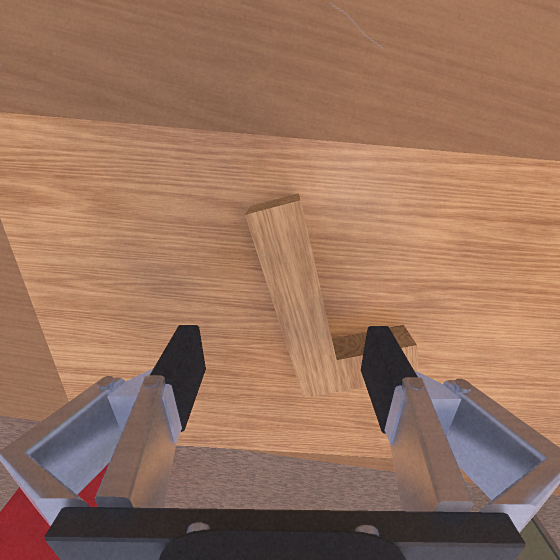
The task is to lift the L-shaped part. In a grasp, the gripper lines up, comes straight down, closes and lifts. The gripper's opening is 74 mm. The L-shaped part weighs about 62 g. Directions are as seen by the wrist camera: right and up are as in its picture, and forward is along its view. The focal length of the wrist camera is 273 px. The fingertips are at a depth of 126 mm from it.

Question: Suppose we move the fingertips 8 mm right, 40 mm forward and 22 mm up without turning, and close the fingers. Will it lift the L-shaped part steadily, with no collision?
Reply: Yes
